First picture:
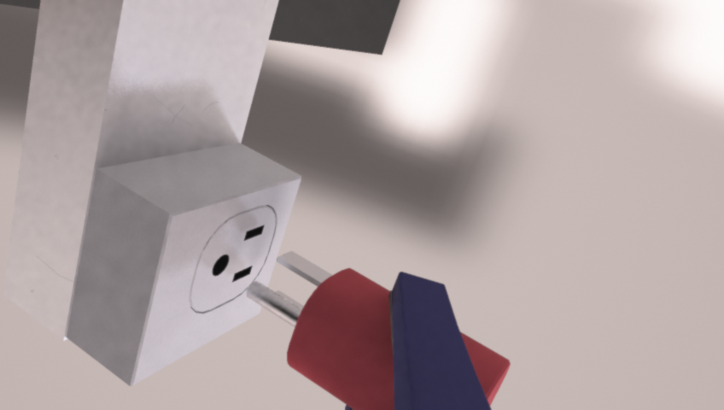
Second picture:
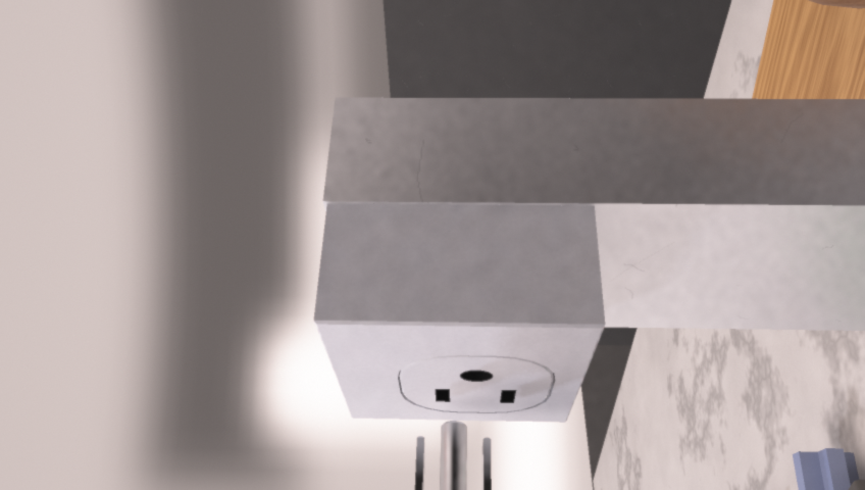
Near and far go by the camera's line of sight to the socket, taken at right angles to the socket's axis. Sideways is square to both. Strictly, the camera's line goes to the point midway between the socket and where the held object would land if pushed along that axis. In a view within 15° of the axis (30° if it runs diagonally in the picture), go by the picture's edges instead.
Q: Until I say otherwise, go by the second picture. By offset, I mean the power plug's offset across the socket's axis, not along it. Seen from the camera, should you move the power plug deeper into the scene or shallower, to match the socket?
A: Shallower
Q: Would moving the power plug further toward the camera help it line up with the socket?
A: Yes
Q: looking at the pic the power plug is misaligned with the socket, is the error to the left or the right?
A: to the left
